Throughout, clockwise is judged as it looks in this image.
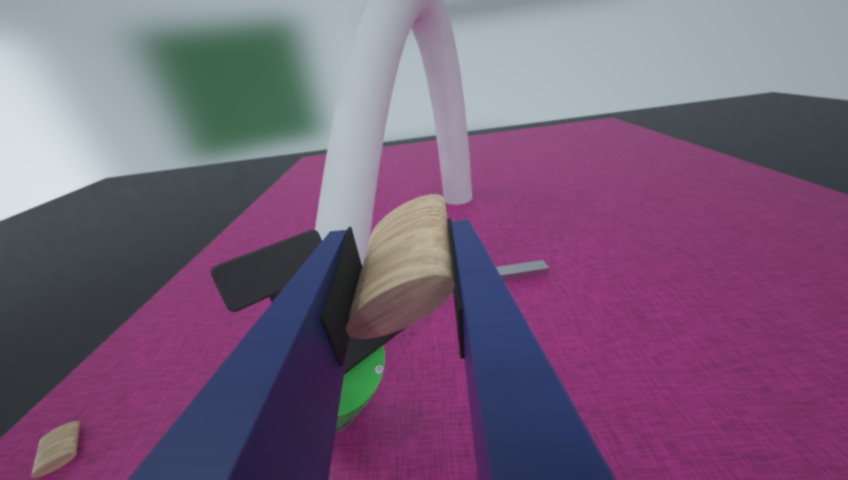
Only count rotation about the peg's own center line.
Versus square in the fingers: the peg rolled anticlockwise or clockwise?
Anticlockwise

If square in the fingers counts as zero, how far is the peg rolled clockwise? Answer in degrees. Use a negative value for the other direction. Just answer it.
-30
